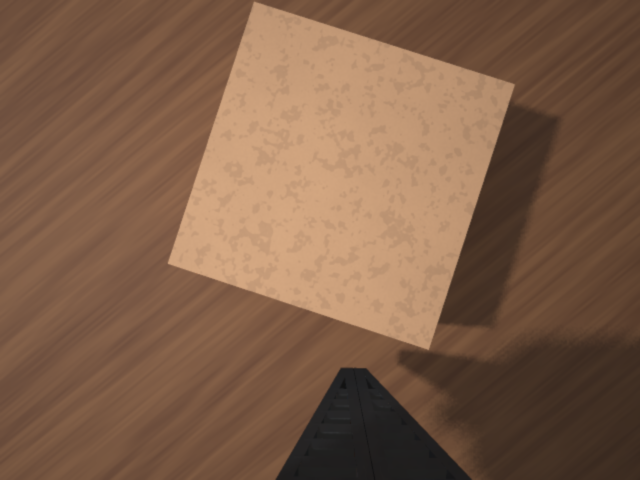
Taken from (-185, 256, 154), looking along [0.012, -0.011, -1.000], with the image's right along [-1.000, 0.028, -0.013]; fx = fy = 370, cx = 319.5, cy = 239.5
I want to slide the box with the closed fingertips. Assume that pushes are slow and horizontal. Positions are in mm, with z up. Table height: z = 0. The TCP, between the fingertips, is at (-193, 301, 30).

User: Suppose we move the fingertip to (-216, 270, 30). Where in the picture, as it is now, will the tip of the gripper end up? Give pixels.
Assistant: (417, 283)

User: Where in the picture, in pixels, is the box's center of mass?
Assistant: (338, 185)

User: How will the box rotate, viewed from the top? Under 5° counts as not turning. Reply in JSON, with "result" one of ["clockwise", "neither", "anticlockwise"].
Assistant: {"result": "anticlockwise"}

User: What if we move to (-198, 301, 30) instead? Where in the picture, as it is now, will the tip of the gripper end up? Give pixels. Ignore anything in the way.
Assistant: (367, 375)

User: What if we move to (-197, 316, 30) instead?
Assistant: (366, 422)

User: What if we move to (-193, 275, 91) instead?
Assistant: (376, 350)

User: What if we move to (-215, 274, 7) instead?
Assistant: (402, 286)
